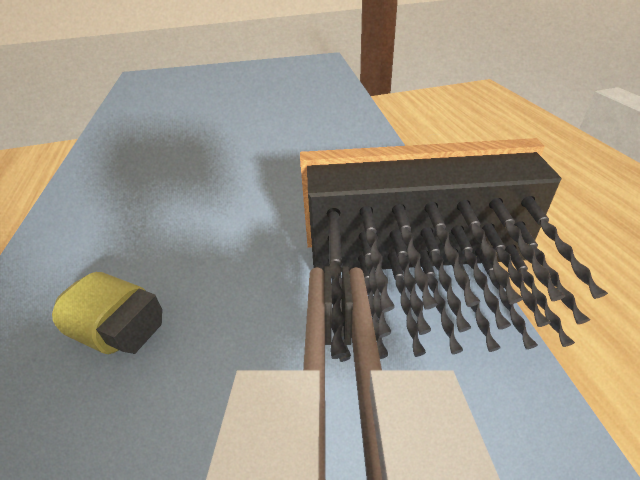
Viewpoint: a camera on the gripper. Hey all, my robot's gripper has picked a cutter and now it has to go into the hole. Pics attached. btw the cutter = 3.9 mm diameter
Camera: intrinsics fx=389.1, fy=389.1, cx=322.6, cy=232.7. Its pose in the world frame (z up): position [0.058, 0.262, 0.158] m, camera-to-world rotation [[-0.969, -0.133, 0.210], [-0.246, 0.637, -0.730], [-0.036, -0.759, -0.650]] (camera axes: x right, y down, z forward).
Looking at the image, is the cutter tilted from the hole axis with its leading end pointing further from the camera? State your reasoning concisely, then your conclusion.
If it were straight, the cutter would be seen about 38° from end-on
It's seen about 34° from end-on
Its rear end leans 38 - 34 = 4° nearer to the camera, so its leading end points further from the camera
Answer: Yes

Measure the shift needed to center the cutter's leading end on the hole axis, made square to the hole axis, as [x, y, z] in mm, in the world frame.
[0.0, 0.0, 0.0]

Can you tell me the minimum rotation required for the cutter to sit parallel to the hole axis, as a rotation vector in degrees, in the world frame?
[-4, -1, 3]

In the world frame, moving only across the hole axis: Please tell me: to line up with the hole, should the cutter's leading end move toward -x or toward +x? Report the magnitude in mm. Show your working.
Move to the right ≈ 0.0 mm, along [-0.95, -0.30, 0.07]
Move further from the camera ≈ 0.0 mm, along [-0.07, -0.02, -1.00]
x: 0.0 × -0.95 + 0.0 × -0.07 = 0.0 mm
Answer: 0.0 mm

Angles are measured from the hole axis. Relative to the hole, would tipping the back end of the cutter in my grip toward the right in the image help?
Yes

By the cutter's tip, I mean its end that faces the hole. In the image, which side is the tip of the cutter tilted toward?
Right

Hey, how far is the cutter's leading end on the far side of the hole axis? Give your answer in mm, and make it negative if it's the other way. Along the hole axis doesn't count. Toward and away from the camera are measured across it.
0.0

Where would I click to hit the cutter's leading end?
[333, 215]

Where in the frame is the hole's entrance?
[333, 213]

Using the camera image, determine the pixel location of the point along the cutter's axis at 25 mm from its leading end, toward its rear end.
[335, 260]

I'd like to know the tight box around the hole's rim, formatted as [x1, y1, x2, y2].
[326, 207, 340, 218]

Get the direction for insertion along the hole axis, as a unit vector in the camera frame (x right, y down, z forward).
[-0.05, -0.65, 0.76]

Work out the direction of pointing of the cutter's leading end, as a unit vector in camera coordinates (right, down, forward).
[0.00, -0.60, 0.80]

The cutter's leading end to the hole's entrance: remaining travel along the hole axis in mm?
1.1 mm

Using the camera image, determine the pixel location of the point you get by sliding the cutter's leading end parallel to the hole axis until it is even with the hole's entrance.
[333, 213]

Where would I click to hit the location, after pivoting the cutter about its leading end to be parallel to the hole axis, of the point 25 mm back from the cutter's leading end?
[339, 264]
